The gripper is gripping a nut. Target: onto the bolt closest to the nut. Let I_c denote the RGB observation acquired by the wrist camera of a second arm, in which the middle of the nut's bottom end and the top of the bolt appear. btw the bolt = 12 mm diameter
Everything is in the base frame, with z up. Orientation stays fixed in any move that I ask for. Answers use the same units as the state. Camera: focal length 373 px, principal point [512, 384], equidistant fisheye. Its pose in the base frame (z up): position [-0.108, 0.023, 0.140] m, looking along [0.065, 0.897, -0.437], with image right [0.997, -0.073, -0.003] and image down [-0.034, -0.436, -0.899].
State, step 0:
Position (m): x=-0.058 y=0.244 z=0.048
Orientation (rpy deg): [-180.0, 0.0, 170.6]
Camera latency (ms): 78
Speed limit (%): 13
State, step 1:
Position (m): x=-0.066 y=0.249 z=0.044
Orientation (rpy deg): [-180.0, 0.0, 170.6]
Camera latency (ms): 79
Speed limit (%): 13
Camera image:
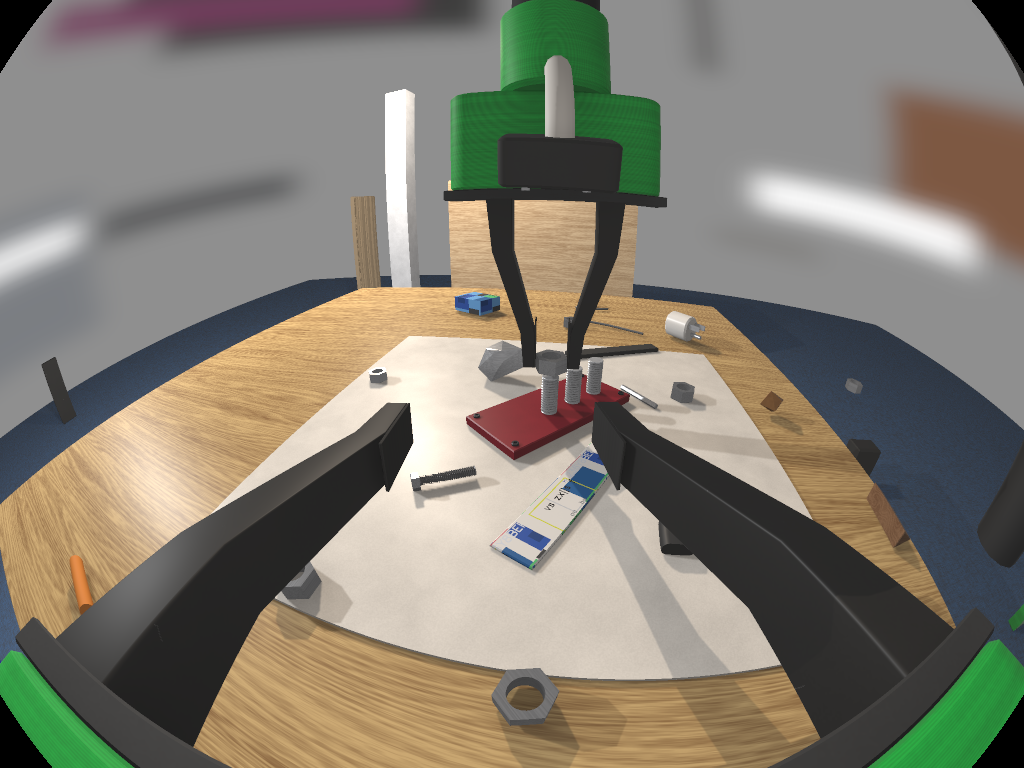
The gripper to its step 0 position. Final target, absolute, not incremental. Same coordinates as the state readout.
x=-0.058 y=0.244 z=0.048
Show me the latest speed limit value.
13%
